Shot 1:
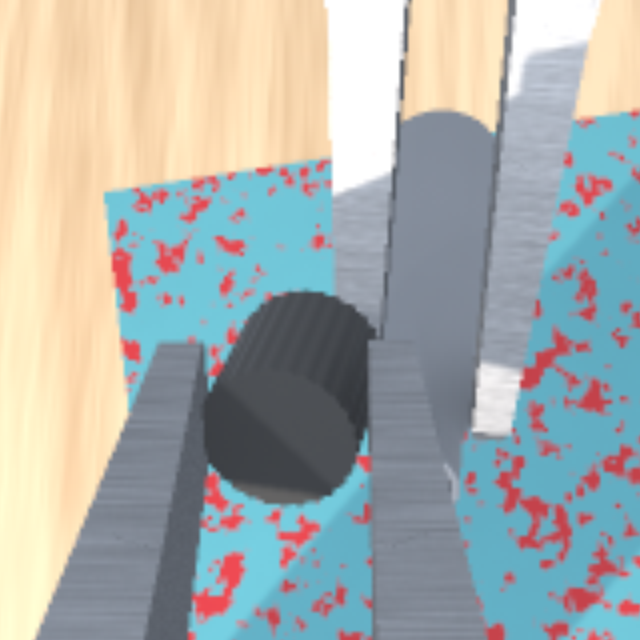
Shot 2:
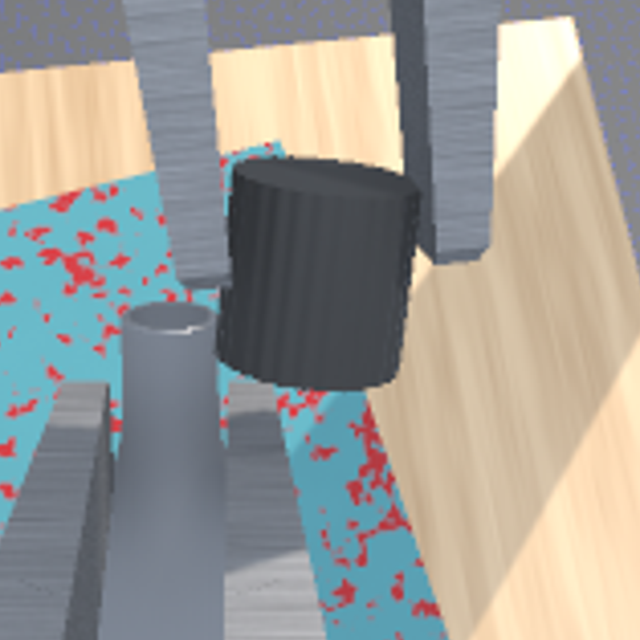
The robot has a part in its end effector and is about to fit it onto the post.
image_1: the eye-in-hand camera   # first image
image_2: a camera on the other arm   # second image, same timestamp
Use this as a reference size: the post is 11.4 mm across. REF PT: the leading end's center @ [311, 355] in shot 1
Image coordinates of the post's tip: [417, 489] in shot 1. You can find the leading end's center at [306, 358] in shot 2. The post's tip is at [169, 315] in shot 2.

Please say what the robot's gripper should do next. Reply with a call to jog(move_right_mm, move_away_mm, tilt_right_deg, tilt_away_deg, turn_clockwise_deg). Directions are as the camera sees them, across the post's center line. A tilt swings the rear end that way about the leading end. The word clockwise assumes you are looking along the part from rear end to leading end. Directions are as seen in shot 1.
jog(16.2, 19.6, 5, -1, 0)

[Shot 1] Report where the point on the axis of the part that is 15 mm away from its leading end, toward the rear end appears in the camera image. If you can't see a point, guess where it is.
[284, 420]

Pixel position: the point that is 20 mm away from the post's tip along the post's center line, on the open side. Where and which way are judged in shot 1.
[410, 586]

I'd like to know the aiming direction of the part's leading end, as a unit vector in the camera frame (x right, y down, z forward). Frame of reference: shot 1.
[0.19, -0.45, 0.87]

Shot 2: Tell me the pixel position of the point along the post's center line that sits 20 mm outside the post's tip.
[167, 145]

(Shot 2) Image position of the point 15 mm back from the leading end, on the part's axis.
[323, 215]

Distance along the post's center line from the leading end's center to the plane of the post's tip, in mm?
2 mm

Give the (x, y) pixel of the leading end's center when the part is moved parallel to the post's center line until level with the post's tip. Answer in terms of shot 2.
[306, 378]

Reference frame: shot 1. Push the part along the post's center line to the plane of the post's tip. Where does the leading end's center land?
[313, 347]

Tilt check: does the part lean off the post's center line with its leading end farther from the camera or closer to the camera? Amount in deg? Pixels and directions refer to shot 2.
closer, 1°
